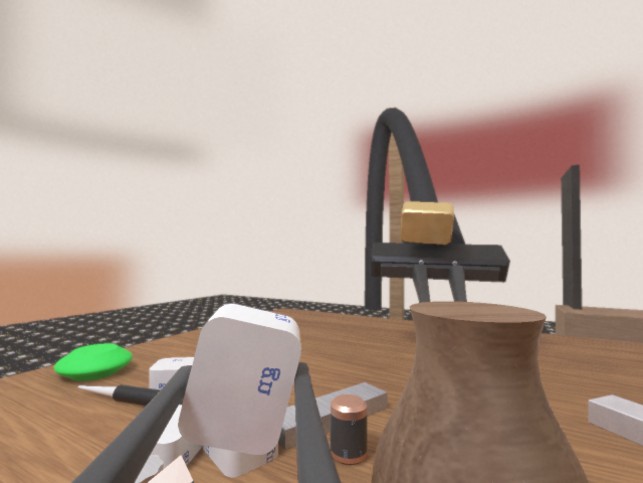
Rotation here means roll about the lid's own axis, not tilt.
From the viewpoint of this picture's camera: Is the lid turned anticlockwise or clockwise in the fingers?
clockwise
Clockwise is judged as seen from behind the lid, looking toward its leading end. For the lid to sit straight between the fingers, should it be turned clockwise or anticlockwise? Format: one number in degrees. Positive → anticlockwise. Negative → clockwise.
13.9
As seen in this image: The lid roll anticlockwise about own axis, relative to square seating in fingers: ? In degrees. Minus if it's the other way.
-13.9
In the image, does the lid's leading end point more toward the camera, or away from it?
away
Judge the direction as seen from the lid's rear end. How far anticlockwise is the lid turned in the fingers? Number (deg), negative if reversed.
-13.9
